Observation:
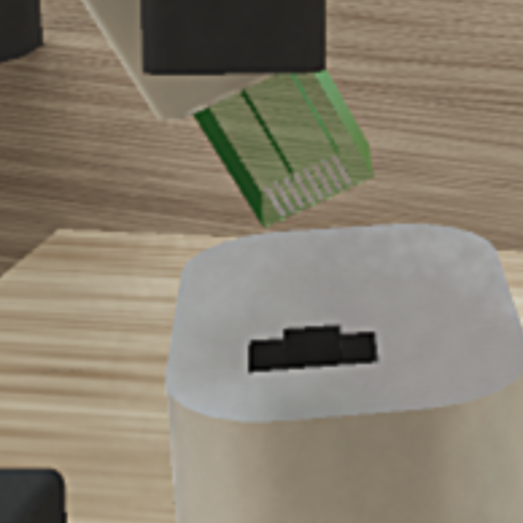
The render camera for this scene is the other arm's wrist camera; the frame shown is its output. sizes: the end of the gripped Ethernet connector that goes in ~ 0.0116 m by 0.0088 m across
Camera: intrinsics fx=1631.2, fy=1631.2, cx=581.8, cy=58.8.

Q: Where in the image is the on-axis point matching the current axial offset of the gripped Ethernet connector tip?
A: (305, 206)

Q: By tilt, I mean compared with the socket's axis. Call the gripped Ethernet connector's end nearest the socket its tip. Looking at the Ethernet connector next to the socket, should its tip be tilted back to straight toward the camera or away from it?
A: Its tip should be tilted back toward the camera.

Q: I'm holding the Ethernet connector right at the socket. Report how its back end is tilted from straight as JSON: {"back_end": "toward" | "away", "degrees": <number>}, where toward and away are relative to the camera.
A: {"back_end": "toward", "degrees": 9.4}

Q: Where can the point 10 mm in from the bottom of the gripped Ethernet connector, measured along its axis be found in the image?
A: (269, 105)

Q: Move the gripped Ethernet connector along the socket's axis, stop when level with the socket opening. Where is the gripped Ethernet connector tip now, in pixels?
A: (325, 328)

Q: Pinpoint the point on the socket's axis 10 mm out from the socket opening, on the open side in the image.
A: (308, 254)

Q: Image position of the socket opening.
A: (313, 351)

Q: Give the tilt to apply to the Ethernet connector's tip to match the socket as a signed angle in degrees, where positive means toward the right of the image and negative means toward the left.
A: -24.7°

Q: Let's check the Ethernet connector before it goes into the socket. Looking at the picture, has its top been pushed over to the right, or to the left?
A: Left

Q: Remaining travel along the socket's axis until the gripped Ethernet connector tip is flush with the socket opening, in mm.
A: 14.8 mm

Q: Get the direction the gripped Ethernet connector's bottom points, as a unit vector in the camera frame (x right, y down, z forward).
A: [0.39, 0.81, 0.45]

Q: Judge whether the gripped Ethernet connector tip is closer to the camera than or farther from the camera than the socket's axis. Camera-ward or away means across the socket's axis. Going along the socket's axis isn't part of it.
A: farther

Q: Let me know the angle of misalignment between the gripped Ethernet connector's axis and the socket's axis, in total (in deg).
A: 26.3
